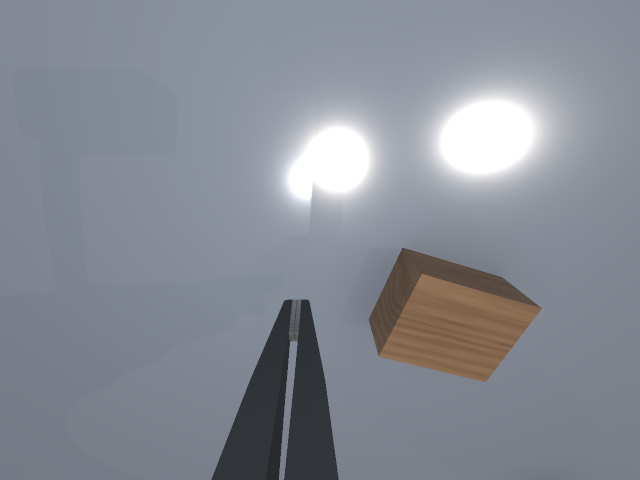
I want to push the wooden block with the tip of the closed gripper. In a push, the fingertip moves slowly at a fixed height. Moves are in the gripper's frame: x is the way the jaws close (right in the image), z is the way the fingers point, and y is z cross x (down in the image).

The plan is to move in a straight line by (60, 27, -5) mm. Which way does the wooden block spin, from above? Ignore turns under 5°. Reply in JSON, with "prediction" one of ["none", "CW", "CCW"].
{"prediction": "CCW"}

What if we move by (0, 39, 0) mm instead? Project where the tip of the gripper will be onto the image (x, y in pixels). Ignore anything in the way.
(300, 349)
